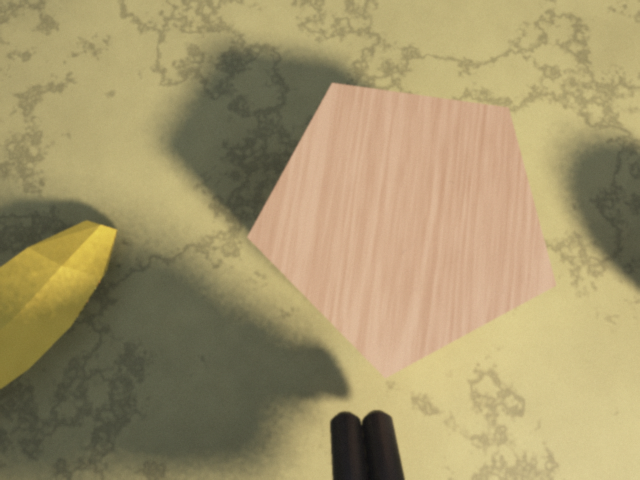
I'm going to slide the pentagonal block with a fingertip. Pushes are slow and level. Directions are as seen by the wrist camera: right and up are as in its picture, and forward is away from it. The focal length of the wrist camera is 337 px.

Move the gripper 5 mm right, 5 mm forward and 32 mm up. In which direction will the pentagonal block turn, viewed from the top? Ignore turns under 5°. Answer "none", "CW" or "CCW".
none
